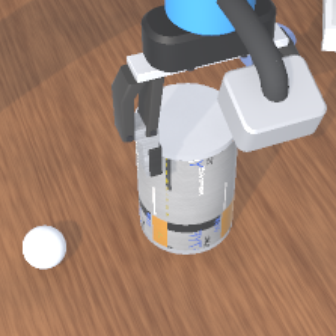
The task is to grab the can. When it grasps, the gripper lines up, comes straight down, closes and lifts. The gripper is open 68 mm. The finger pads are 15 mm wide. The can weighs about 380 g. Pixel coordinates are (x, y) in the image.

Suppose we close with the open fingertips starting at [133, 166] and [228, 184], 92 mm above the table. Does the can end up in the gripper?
No
